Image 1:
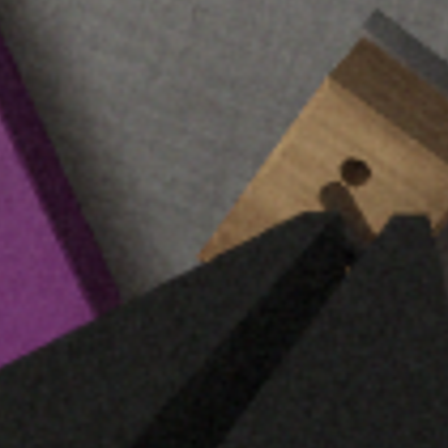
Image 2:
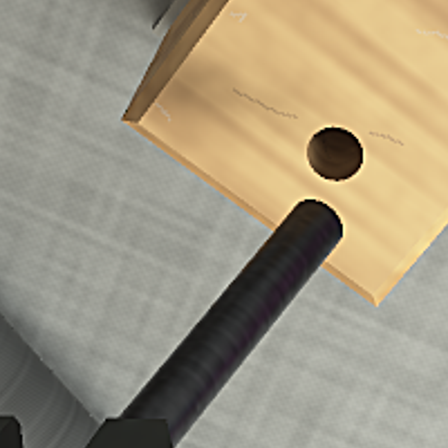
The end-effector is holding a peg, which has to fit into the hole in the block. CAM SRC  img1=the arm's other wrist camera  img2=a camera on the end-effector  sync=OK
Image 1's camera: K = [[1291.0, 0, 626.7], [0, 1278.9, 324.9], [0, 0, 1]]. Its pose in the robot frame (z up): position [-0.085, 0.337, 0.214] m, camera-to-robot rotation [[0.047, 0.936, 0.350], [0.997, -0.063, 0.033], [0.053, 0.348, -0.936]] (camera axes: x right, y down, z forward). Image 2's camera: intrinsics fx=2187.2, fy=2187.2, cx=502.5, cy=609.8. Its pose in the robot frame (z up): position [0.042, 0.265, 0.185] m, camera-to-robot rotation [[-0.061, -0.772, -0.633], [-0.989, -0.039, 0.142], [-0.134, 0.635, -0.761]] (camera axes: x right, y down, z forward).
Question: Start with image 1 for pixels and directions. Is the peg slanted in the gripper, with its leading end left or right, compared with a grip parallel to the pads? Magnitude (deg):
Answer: 20° left
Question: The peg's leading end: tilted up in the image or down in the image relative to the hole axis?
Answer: down
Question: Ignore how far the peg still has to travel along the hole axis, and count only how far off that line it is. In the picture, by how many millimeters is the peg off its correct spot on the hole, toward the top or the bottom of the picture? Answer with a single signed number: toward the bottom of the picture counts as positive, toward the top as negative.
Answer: -1 mm
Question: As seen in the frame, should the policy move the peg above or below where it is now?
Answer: Below
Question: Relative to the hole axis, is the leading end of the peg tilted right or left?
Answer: left
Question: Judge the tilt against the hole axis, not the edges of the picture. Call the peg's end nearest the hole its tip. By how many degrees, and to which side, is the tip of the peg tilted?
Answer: 20° to the left
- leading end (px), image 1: (334, 197)
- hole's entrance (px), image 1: (354, 172)
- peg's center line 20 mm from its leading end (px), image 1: (349, 225)
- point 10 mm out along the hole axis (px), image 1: (338, 197)
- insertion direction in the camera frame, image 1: [0.04, -0.45, 0.89]
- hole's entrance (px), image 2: (335, 154)
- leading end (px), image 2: (317, 223)
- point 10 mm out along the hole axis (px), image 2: (321, 201)
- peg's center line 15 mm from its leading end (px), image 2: (228, 332)
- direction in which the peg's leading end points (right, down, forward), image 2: [0.38, -0.65, 0.66]
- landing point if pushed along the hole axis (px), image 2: (334, 164)
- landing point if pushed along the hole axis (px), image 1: (355, 166)
